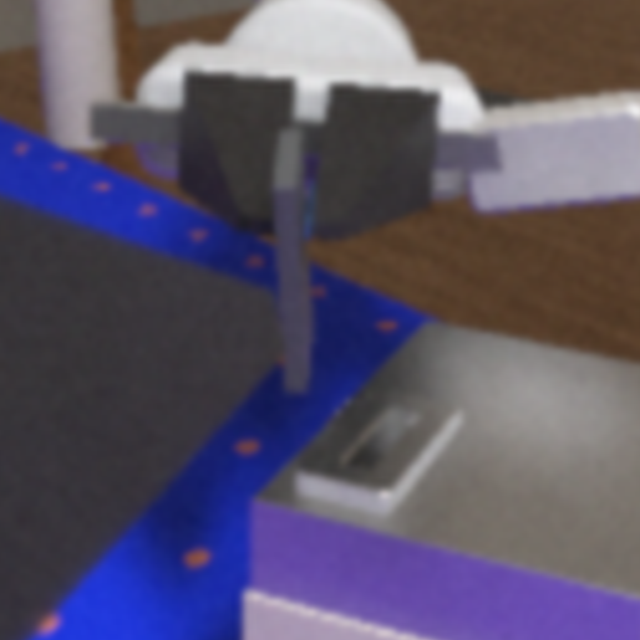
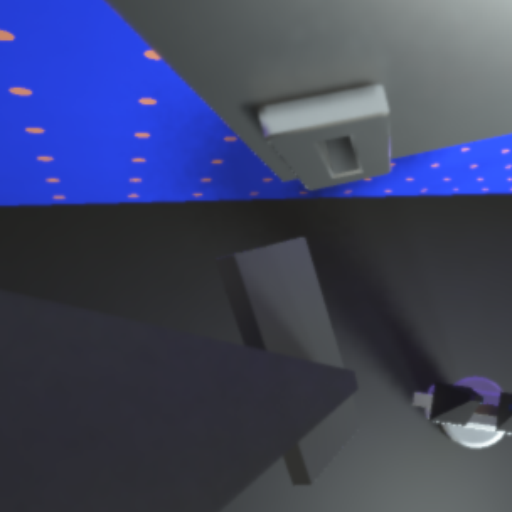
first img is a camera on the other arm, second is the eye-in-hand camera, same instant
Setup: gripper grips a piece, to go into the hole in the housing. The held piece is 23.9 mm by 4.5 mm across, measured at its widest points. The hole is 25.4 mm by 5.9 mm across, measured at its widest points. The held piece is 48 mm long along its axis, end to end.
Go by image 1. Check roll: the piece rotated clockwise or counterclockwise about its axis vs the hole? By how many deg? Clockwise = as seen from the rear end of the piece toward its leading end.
24 deg counterclockwise
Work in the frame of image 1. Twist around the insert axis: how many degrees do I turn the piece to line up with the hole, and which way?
24°, clockwise
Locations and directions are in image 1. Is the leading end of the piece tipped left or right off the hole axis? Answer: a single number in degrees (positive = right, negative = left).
3
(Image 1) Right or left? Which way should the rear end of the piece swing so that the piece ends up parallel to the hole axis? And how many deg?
3 deg right
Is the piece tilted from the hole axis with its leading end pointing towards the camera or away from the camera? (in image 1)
Away
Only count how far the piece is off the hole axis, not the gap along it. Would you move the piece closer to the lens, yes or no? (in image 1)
Yes
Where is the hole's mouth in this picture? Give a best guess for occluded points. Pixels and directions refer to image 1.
(381, 436)
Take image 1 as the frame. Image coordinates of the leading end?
(299, 358)
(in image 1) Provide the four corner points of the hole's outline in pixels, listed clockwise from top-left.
(392, 407), (417, 412), (369, 467), (343, 461)
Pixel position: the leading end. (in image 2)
(264, 246)
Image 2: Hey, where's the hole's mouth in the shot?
(341, 159)
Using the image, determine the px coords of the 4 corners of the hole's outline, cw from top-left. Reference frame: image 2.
(317, 143), (349, 136), (359, 172), (334, 177)
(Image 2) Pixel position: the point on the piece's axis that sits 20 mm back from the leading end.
(293, 338)
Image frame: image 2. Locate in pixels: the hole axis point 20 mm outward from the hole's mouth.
(365, 254)
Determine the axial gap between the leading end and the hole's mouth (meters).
0.014
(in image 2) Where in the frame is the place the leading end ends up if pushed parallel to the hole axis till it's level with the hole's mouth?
(246, 179)
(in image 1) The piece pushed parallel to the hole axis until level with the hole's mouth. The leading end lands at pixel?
(298, 416)
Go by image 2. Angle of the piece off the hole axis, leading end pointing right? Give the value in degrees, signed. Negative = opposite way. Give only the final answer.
-2
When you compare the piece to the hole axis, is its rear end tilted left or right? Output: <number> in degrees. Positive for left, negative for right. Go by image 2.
-2
